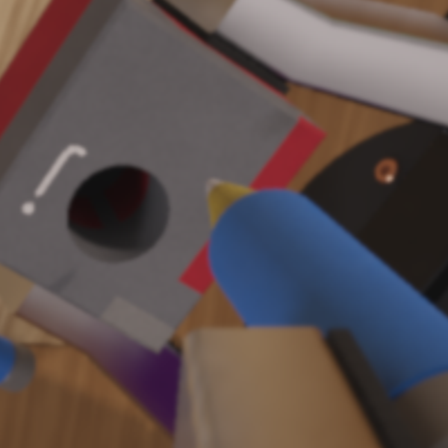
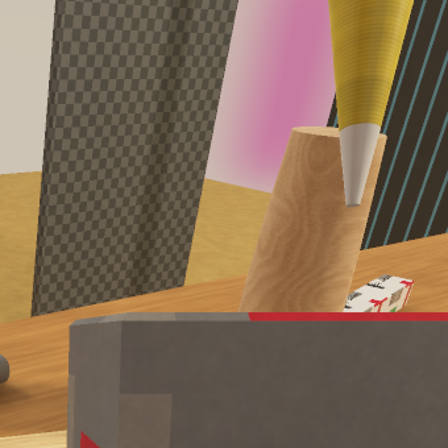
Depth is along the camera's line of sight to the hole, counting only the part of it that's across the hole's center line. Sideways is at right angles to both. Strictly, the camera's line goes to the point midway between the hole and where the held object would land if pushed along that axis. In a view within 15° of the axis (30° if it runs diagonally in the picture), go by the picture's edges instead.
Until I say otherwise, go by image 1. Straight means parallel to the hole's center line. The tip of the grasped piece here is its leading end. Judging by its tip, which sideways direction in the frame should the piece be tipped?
Left
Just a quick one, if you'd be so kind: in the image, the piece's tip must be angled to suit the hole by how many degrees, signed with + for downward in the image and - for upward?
-7°
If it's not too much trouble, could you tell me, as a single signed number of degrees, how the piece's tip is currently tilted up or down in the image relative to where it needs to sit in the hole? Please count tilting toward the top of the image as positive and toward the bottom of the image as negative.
-7°
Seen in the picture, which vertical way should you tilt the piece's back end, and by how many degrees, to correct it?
Down, 7°
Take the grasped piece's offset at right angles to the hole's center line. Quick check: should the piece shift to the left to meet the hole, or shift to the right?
It should shift to the left.
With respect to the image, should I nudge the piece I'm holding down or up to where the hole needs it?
down
